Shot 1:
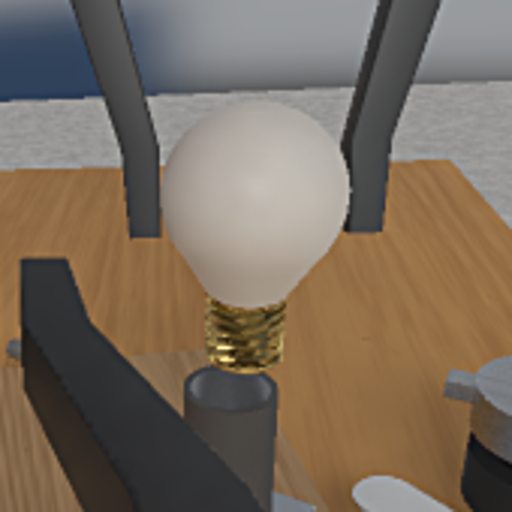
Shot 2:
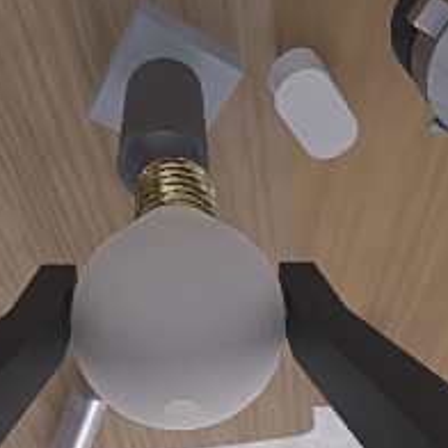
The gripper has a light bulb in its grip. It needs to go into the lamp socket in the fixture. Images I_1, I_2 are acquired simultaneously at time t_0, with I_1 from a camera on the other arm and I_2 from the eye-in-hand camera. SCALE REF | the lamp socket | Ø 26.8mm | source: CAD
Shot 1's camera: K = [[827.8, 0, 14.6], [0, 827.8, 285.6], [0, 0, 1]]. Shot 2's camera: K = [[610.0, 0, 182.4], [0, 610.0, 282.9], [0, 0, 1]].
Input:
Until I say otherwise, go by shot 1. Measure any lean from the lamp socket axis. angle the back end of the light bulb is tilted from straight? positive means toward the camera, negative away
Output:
+4°
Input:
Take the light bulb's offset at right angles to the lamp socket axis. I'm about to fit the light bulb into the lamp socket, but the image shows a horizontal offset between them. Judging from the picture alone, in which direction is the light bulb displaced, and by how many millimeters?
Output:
Right, 4 mm.
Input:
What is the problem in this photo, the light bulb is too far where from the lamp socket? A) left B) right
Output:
B
